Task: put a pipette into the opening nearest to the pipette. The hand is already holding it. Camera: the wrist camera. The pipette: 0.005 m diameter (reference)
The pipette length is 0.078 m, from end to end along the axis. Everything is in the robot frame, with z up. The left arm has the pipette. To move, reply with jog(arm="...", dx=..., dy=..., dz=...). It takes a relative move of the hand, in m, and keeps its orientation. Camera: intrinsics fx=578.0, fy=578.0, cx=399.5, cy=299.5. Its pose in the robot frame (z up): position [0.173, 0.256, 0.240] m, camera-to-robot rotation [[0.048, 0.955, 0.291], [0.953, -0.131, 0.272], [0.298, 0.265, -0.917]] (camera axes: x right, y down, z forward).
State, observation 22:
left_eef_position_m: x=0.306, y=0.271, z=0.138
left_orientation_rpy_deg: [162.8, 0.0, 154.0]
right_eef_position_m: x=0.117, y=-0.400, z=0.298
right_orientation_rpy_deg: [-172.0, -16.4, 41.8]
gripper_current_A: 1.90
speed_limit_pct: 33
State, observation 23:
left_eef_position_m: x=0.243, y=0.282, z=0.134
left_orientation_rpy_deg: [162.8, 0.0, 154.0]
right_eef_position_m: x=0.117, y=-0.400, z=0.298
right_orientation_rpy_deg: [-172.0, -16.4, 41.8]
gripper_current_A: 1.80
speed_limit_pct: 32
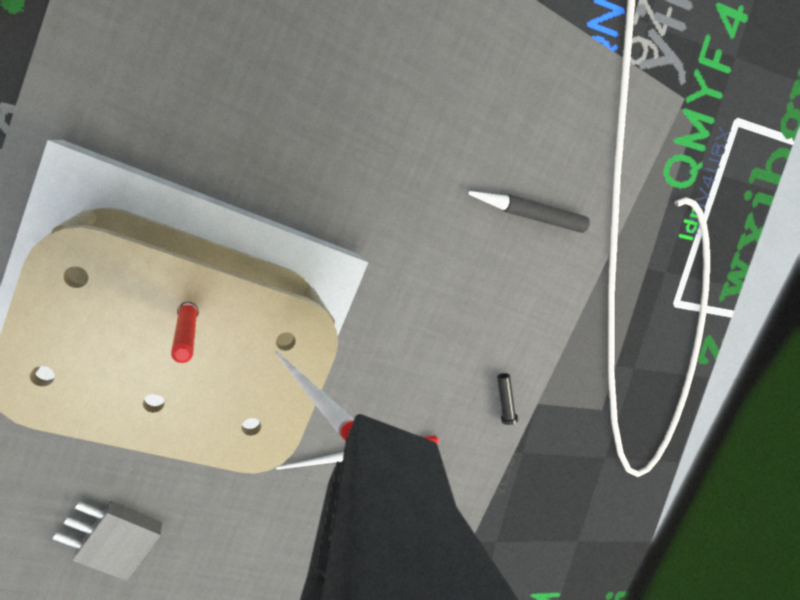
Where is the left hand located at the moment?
x=0.243, y=0.282, z=0.134
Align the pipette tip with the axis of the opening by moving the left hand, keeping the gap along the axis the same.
jog(arm="left", dx=0.002, dy=0.004, dz=0.000)
